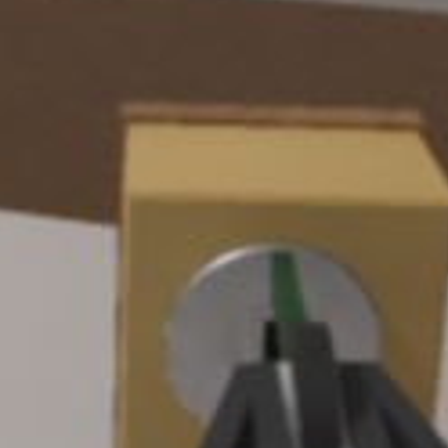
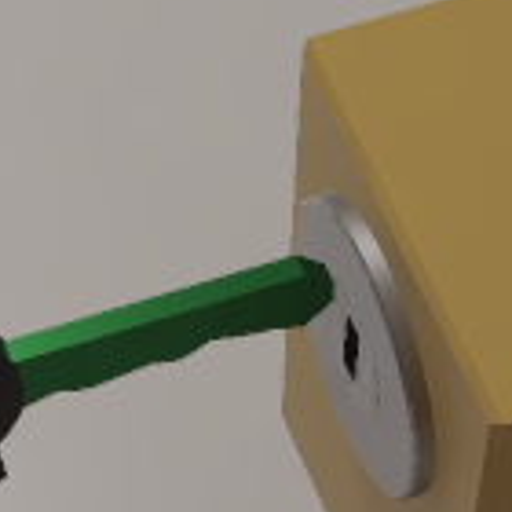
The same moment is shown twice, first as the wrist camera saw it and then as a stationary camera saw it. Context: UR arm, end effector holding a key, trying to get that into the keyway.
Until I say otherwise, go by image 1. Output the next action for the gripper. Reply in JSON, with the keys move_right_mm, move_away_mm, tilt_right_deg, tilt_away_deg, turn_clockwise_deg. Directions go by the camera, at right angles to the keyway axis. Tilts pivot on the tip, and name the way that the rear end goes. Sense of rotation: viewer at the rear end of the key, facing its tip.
{"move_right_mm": -2.8, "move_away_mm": 12.5, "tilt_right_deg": 0, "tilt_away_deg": 0, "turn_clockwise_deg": 2}
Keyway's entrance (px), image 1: [273, 348]
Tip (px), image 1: [279, 271]
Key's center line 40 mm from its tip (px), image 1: [310, 415]
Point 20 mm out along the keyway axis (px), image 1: [285, 418]
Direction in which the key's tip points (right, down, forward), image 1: [-0.04, -0.30, 0.95]
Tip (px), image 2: [329, 282]
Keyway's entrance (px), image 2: [351, 349]
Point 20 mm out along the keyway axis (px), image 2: [158, 408]
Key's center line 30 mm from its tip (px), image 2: [26, 373]
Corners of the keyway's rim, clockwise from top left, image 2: [347, 311], [359, 337], [355, 386], [343, 361]
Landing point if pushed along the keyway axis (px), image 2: [358, 273]
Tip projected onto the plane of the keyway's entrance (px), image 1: [277, 263]
